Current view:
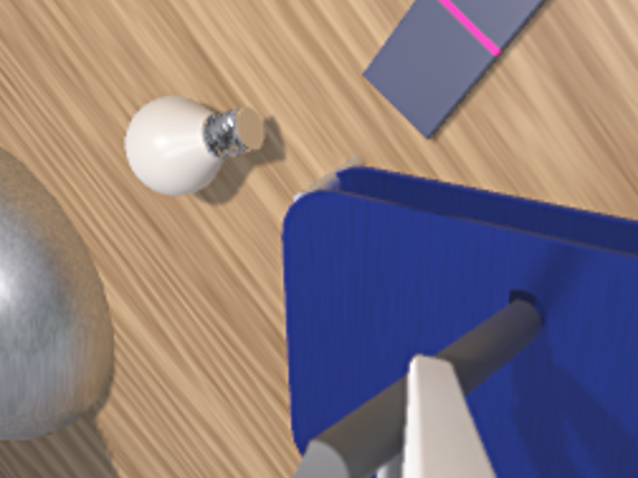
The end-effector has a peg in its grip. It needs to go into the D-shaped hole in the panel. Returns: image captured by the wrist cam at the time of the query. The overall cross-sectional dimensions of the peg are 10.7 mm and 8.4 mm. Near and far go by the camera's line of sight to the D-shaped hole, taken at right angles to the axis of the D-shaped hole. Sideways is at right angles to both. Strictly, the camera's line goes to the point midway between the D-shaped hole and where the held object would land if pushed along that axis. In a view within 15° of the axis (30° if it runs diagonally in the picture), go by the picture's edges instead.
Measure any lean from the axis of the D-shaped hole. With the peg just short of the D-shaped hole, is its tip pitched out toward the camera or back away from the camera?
Back away from the camera

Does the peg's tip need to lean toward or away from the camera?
It needs to lean toward the camera.

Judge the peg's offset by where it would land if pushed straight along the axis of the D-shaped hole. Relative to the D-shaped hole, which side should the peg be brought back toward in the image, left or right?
Left

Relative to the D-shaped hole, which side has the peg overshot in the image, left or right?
Right

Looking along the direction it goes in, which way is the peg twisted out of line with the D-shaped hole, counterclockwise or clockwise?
It's twisted 19° clockwise out of line.
